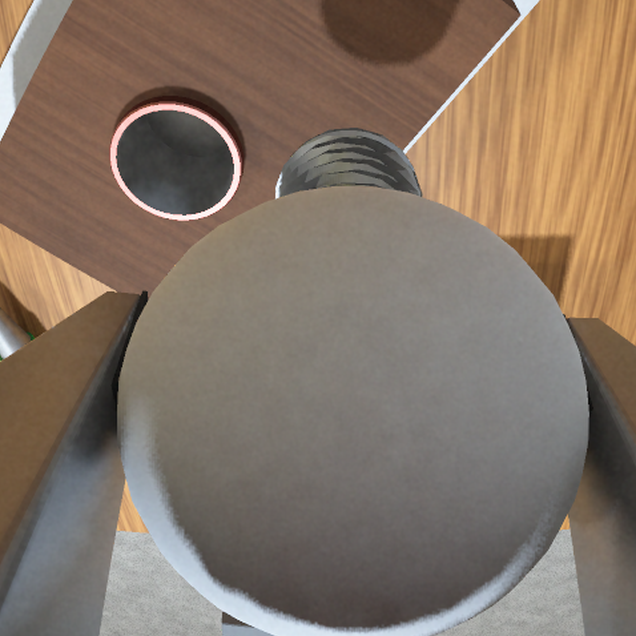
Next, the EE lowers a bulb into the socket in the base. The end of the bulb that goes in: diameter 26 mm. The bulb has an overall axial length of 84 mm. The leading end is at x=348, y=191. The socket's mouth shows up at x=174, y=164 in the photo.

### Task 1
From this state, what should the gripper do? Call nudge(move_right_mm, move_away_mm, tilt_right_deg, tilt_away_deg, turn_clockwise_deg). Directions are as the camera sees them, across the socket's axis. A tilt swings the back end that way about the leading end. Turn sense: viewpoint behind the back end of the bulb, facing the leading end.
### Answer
nudge(-34.5, 18.7, 0, 6, 0)
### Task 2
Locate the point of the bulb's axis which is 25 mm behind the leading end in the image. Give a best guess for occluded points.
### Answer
x=349, y=266
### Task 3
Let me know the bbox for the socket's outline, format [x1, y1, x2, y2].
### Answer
[116, 109, 233, 215]
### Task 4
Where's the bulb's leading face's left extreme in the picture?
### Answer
x=284, y=176
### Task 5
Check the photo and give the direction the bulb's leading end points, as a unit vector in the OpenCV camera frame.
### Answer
[-0.06, -0.40, 0.92]
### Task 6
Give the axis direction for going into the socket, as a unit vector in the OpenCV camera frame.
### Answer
[-0.04, -0.49, 0.87]
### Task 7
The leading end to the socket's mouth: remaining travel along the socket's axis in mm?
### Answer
24 mm
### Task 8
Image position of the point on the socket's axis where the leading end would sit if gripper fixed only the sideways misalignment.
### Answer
x=148, y=230
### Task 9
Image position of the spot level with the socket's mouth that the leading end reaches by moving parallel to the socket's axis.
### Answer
x=350, y=127
